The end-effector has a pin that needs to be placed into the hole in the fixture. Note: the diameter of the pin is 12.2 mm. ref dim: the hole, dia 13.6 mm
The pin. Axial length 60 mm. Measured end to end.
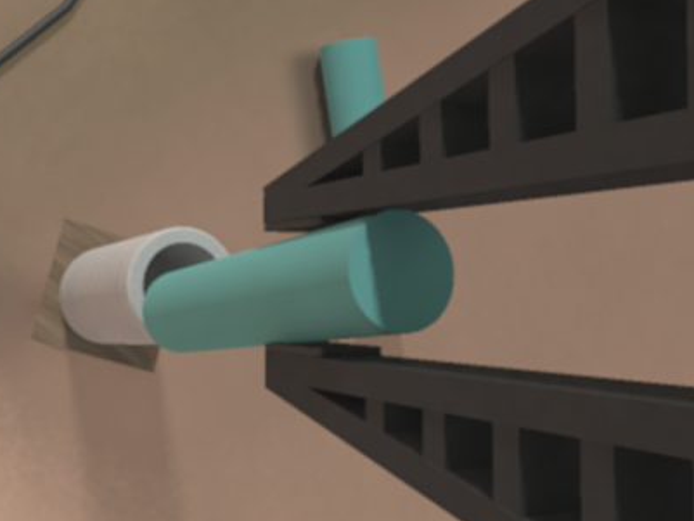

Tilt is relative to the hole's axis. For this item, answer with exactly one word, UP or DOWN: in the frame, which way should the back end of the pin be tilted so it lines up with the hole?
DOWN
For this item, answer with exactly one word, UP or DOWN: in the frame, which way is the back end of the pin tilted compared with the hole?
UP
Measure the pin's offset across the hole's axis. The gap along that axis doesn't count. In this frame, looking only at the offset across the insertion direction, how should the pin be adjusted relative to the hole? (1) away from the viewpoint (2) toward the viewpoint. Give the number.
1
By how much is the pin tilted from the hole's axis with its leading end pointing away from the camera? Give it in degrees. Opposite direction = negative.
-1
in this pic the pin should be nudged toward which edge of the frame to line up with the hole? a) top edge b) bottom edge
a
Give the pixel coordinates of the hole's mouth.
(184, 285)
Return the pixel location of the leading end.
(181, 312)
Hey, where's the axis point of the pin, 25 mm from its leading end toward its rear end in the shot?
(251, 299)
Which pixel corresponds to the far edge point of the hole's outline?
(224, 282)
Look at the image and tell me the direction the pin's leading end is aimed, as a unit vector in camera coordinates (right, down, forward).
[-0.43, 0.10, 0.90]
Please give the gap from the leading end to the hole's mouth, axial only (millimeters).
6.0
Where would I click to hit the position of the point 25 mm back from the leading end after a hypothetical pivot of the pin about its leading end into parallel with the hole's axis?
(250, 307)
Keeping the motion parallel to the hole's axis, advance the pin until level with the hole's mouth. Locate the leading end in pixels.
(167, 312)
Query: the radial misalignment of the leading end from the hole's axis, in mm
5.1
